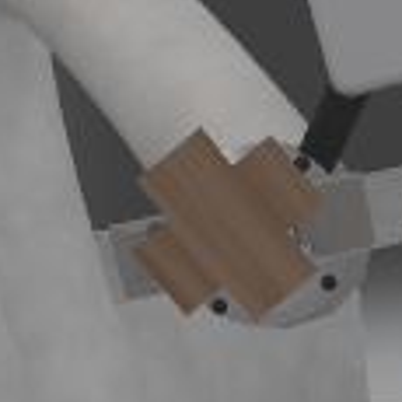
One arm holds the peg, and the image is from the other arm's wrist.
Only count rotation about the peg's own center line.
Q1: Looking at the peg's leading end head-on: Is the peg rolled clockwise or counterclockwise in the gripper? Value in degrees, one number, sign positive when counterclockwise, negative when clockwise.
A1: +27
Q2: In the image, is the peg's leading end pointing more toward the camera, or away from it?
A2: Toward
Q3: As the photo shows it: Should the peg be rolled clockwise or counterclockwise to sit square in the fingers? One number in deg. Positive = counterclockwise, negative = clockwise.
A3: -27
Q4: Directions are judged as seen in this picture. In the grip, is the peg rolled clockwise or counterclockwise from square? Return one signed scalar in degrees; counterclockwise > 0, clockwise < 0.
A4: +27
